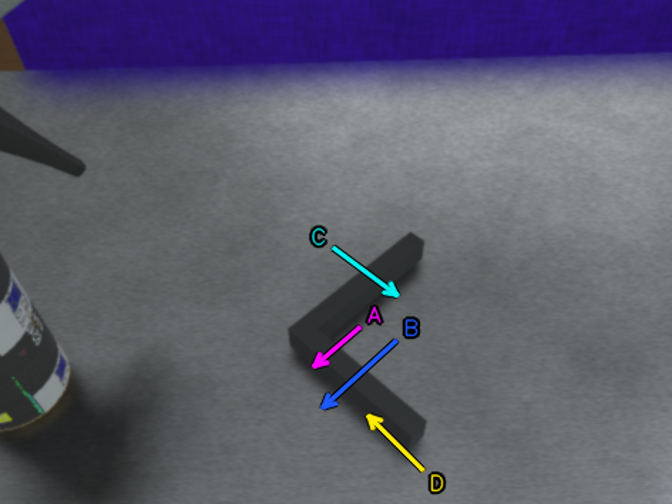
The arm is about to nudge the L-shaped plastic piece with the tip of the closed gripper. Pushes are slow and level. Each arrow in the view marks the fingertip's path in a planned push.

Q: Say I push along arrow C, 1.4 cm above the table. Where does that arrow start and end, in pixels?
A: From (334, 248) to (396, 294)

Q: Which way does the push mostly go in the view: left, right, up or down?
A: right

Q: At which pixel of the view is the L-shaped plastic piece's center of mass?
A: (360, 329)

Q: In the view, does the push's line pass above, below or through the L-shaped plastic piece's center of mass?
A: Above it

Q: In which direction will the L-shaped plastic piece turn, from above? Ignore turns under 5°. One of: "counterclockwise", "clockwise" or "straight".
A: clockwise
